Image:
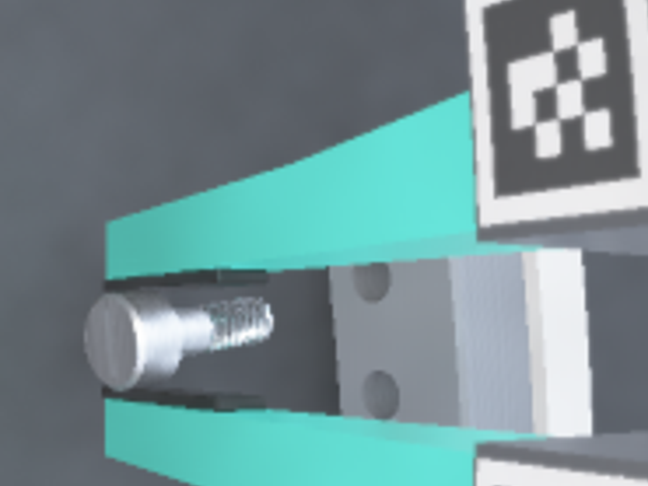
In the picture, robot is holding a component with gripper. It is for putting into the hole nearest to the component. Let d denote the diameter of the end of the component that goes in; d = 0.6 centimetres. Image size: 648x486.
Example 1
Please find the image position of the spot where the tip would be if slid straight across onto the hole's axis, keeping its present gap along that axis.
x=252, y=293
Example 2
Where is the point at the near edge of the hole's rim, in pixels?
x=390, y=274
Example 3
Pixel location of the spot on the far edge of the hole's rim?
x=352, y=280
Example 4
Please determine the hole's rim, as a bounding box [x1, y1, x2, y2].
[352, 251, 390, 302]
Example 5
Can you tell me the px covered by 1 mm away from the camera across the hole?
5.3
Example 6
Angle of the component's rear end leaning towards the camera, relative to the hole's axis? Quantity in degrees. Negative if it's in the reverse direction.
0
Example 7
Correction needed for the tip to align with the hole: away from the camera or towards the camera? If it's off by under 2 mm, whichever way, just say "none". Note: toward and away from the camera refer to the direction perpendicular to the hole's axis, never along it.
none
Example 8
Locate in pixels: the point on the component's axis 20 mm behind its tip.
x=137, y=338
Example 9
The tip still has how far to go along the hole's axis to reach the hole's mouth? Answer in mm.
24.4 mm
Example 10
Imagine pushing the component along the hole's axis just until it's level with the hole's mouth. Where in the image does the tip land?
x=375, y=301
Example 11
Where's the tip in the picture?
x=256, y=320
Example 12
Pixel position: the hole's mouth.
x=371, y=277
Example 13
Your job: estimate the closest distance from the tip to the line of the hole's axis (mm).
3.5 mm
